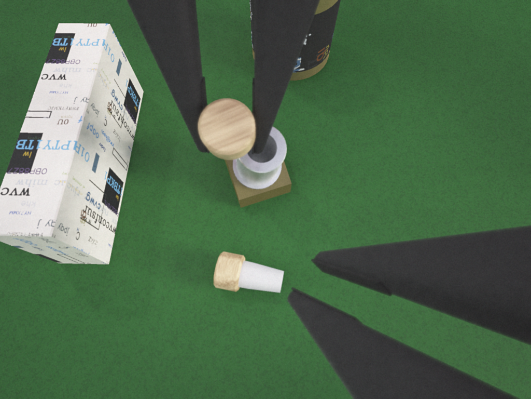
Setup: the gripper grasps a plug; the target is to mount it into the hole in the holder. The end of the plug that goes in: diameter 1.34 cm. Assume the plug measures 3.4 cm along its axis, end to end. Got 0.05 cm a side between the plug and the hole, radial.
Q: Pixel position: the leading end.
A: (234, 146)
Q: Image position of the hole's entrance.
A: (261, 147)
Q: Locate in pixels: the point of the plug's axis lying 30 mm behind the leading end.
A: (227, 128)
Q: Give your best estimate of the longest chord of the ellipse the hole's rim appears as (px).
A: 31 px
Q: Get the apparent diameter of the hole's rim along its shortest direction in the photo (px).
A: 30 px
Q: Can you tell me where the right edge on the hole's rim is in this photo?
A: (277, 149)
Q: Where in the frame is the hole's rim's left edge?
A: (246, 145)
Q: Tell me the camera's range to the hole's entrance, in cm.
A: 15.8 cm
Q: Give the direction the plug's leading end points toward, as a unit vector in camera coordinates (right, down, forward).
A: [-0.02, 0.04, 1.00]
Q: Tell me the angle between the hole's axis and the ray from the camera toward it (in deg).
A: 17 degrees
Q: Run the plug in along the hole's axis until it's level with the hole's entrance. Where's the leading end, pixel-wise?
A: (234, 153)
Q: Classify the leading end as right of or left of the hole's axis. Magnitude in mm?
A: left, 12.2 mm
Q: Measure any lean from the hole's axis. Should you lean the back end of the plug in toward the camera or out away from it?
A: away
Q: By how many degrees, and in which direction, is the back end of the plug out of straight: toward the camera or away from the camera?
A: 5°, toward the camera
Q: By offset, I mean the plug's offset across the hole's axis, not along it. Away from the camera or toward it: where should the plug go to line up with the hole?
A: Away from it
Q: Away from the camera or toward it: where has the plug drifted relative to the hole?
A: Toward it
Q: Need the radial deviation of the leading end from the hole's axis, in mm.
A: 12.9 mm
